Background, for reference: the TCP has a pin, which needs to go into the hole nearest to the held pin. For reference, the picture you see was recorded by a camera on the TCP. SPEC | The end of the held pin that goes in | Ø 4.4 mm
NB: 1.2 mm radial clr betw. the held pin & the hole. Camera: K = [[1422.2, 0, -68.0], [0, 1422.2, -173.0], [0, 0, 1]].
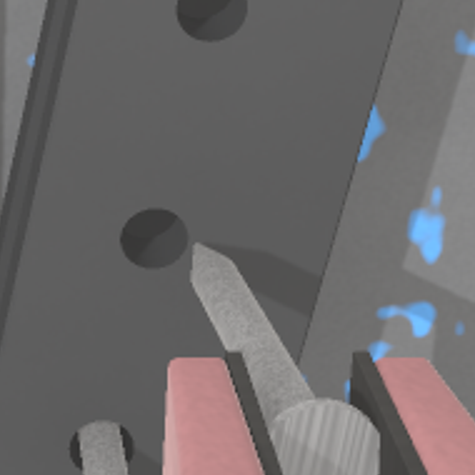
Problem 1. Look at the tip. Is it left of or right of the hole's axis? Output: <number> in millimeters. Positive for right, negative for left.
3.9
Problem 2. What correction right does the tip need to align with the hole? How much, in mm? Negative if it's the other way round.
-3.9
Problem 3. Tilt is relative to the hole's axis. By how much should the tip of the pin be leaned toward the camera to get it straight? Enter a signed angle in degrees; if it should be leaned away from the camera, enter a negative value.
6°
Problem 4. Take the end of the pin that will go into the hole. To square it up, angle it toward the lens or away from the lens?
Toward the lens
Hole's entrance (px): (154, 238)
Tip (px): (197, 246)
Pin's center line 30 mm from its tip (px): (291, 412)
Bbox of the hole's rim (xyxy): [120, 208, 188, 268]
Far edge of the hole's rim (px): (163, 267)
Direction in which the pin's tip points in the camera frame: [-0.06, -0.14, 0.99]
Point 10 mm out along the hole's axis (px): (170, 296)
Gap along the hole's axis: 1.5 mm
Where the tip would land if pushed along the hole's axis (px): (194, 237)
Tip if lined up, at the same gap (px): (156, 247)
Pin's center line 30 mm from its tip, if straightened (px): (265, 454)
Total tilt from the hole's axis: 8°
